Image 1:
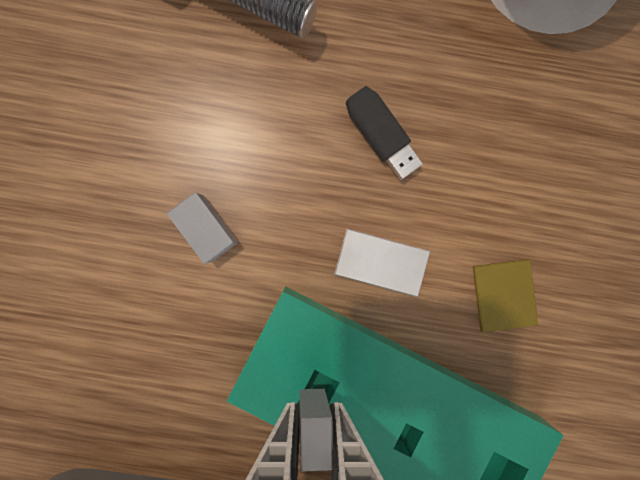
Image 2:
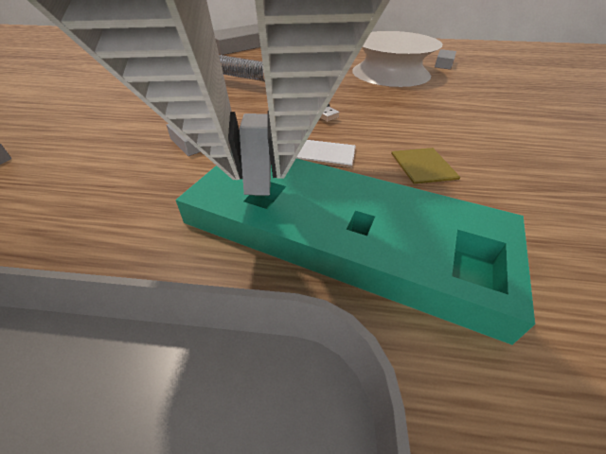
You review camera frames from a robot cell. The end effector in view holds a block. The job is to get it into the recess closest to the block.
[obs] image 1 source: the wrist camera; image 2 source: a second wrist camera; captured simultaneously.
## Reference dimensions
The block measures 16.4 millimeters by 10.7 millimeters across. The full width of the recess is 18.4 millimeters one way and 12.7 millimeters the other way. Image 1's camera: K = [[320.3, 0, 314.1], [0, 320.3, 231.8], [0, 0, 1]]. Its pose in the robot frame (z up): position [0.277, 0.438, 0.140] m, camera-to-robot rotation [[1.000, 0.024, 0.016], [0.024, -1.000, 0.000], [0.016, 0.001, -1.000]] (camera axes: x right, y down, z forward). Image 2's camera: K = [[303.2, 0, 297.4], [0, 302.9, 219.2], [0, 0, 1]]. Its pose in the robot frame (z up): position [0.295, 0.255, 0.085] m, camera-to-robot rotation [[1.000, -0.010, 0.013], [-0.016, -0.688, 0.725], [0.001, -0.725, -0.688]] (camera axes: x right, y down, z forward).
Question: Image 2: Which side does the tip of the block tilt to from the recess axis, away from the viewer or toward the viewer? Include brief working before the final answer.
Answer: If it were straight, the block would be seen about 53° from end-on
It's seen about 61° from end-on
Its tail end leans 61 - 53 = 8° away from the viewer, so its tip points toward the viewer
Final answer: toward
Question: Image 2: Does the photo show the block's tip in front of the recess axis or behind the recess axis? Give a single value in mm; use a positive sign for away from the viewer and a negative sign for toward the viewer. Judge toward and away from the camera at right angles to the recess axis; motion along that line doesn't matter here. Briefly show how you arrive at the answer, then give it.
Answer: Image 2: tip at x=258, y=186, recess at x=265, y=193
Image 1: tip at x=311, y=409, recess at x=317, y=394
Let g be the gap along the axis, d the offset away from image 2's camera, and s the offset to the right in image 2
s ≈ -2.9 mm
In image 2 it looks 3.6 mm out along the axis: 0.78 g + 0.62 d + 0.01 s = 3.6
In image 1 it looks 5.4 mm out along the axis: 0.45 g - 0.89 d - 0.05 s = 5.4
Solving: g = 6.7 mm, d = -2.5 mm
Final answer: -2.5
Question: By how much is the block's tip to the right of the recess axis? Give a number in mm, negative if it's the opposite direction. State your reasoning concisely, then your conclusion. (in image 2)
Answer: Tip at x=258, y=186, recess at x=265, y=193
Gap along the axis ≈ 6.6 mm
Pushed straight in, it lands at x=259, y=197
Its miss has a component of 6.4 px to the left
Scale that way ≈ 2.18 px/mm
Offset = 6.4 / 2.18 = 2.9 mm
Final answer: -2.9
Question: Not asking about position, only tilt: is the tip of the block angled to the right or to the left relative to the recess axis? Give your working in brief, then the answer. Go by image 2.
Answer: Tip at x=258, y=186
20 mm back along its center line: x=256, y=142
If it were straight, that would be at x=253, y=145
The difference has a component of 3.1 px to the right
At about 2.51 px/mm, that's 3.1 / 2.51 = 1.2 mm
Its tail end leans asin(1.2 / 20) = 3° that way, so its tip points to the left
Final answer: left
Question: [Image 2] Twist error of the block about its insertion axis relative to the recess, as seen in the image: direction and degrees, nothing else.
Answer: counterclockwise 27°
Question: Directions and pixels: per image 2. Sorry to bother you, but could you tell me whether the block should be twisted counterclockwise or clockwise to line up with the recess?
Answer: Clockwise
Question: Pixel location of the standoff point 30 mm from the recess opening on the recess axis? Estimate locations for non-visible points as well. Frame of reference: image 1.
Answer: x=319, y=437
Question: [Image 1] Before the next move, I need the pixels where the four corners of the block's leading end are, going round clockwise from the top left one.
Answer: x=300, y=390, x=323, y=389, x=323, y=427, x=300, y=428
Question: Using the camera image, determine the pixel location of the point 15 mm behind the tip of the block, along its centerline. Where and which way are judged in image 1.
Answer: x=314, y=425
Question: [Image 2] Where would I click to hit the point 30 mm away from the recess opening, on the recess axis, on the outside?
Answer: x=259, y=134
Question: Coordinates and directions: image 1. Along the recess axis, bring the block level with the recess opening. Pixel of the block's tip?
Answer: x=311, y=400
